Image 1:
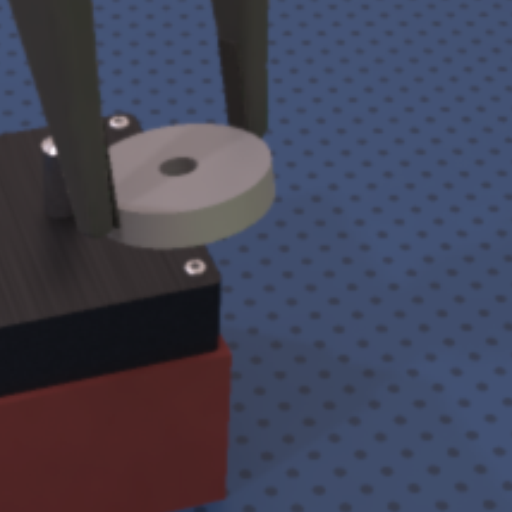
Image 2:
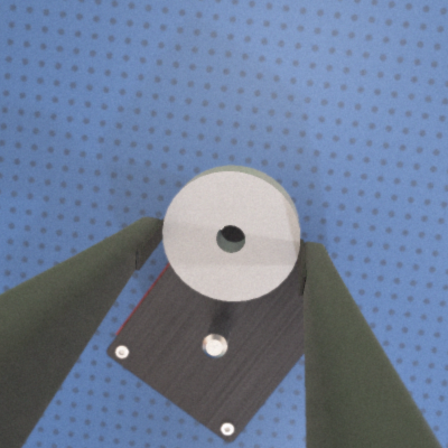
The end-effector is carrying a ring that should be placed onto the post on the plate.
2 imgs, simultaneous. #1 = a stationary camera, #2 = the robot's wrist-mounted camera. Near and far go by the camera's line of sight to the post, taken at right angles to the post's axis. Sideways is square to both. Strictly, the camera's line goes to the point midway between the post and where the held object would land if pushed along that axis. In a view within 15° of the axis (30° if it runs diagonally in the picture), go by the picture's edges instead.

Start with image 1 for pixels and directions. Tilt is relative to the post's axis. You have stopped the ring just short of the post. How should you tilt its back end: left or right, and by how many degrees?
Right, 8°
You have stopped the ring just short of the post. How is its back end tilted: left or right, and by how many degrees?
Left, 8°
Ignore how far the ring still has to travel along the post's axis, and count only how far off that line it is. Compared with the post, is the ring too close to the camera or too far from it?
Too close
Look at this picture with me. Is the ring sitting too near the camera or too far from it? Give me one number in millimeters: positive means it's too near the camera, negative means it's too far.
+30.5 mm
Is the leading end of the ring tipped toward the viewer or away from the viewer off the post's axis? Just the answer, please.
toward
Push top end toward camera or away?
toward
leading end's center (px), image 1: (183, 201)
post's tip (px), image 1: (59, 139)
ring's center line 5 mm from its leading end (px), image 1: (180, 182)
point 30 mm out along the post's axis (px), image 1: (58, 35)
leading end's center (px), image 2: (234, 229)
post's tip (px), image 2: (214, 347)
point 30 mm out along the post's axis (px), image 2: (201, 389)
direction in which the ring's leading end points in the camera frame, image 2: [0.07, -0.30, 0.95]
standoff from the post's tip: 4.4 mm
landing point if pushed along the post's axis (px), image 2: (235, 227)
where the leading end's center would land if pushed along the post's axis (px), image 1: (182, 216)
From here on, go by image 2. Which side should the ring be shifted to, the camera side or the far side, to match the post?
The far side, 41.4 mm.
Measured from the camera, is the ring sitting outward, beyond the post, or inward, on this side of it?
Inward
